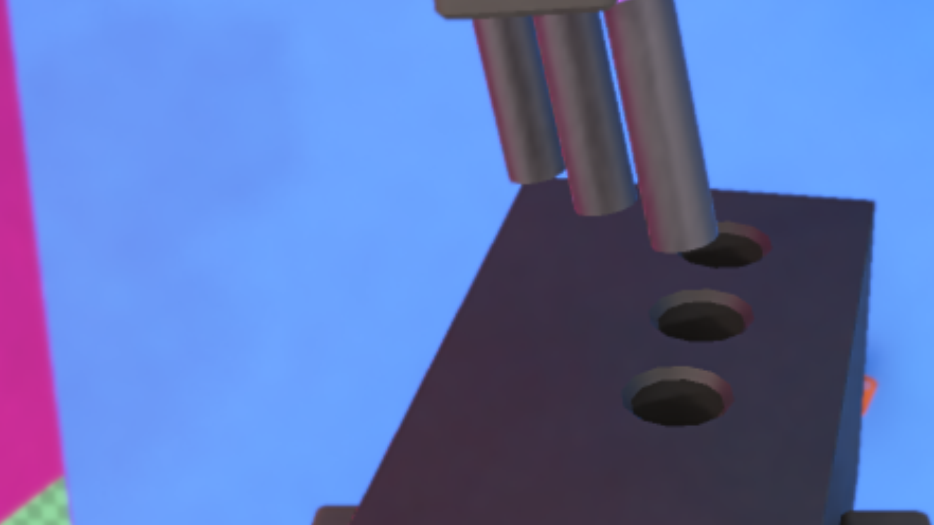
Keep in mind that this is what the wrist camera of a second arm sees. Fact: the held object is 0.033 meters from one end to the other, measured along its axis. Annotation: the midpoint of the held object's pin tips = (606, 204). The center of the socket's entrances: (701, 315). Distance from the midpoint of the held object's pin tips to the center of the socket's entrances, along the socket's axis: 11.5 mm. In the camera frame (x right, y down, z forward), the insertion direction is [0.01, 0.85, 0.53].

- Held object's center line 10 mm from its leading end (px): (578, 75)
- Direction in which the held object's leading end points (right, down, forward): [0.19, 0.90, 0.40]
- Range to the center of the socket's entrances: 15.4 cm
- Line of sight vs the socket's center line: 59.9 deg
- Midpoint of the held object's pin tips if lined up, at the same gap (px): (702, 183)
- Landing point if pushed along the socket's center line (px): (608, 337)

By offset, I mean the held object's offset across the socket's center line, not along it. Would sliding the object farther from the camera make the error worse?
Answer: No

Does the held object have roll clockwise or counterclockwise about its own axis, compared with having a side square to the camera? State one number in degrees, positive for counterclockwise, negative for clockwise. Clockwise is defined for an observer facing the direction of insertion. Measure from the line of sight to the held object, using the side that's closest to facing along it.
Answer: 23.7

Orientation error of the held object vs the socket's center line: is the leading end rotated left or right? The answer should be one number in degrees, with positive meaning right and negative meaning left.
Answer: 10.6

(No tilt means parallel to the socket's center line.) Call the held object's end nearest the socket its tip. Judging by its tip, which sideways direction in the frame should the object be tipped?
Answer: Left

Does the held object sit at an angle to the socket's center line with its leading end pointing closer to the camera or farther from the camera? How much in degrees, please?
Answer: Closer, 7.6 deg

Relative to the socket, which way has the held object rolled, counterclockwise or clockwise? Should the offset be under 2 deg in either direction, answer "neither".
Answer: Counterclockwise

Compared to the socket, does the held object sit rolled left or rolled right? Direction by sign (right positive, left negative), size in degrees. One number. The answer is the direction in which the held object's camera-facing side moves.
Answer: 39.2
